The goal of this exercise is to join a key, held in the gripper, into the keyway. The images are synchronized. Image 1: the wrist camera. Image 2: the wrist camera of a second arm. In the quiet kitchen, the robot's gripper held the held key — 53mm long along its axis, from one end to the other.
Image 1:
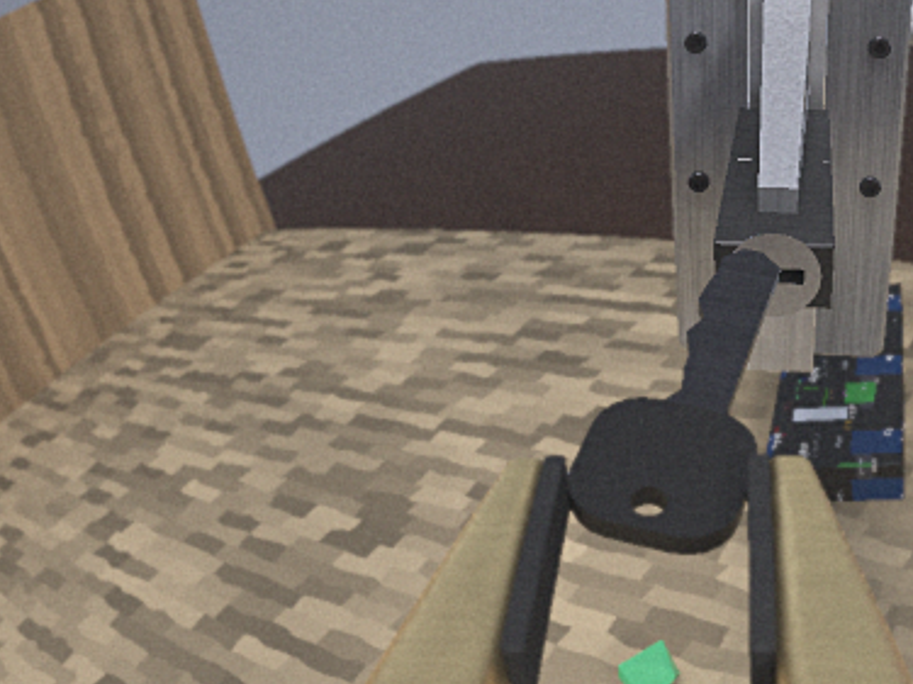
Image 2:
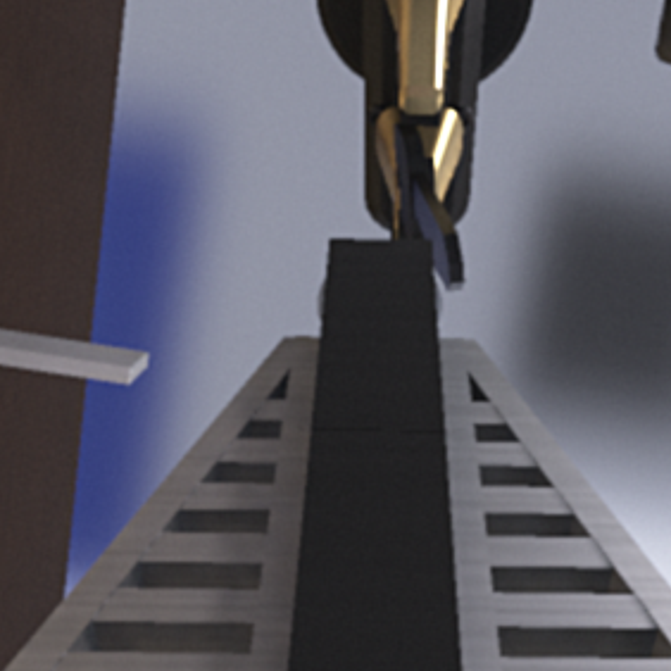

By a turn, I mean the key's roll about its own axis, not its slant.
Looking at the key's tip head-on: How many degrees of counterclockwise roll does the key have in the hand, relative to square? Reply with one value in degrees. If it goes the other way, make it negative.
+4.7

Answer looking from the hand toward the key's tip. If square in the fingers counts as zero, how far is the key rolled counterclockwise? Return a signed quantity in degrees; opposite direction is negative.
-4.7

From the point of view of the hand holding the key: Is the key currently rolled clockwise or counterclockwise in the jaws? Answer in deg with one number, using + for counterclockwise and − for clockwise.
-4.7

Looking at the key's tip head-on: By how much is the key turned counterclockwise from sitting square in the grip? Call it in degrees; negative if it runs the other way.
+4.7
